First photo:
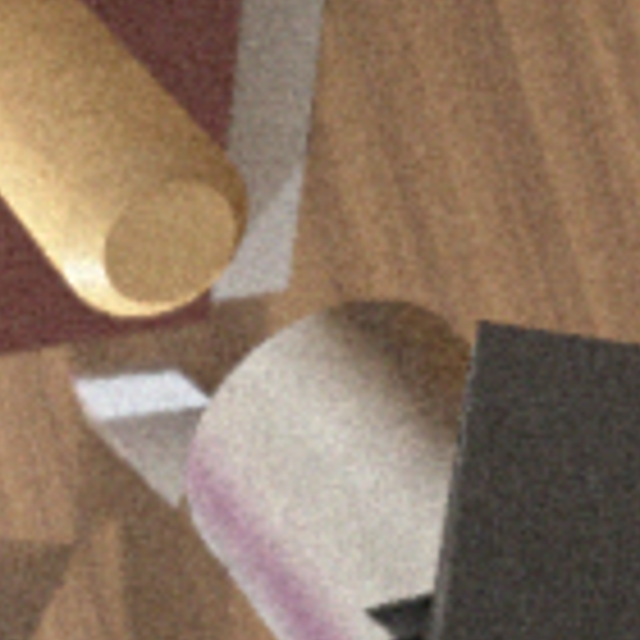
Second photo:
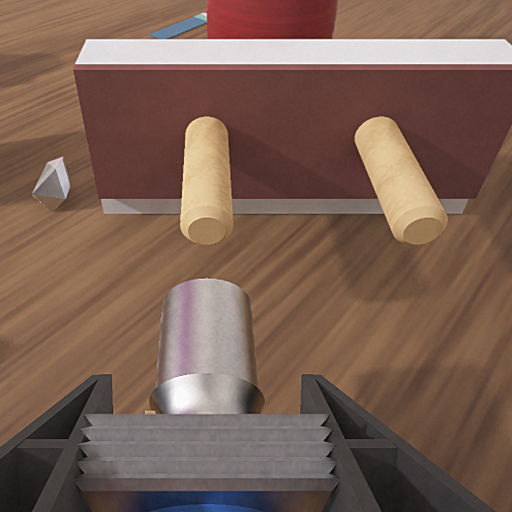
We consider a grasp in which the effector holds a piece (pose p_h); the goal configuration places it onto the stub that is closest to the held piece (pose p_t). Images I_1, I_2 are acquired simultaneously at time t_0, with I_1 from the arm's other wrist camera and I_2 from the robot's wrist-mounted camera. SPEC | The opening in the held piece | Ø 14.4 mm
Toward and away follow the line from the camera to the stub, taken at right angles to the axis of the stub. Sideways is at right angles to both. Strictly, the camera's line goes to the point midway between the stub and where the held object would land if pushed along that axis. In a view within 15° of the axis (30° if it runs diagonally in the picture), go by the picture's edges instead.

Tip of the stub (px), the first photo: [169, 243]
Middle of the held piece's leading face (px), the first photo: [333, 435]
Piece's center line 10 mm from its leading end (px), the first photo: [417, 534]
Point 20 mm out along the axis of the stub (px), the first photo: [309, 407]
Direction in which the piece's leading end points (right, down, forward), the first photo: [-0.55, -0.52, 0.65]
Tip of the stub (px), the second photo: [206, 231]
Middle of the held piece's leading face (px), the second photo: [206, 306]
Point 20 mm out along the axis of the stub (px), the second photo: [206, 295]
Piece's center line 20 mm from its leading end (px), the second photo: [206, 395]
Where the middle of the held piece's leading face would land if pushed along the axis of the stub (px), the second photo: [206, 231]
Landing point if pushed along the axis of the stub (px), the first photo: [169, 243]

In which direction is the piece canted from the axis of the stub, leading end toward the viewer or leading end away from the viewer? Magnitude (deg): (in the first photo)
0°
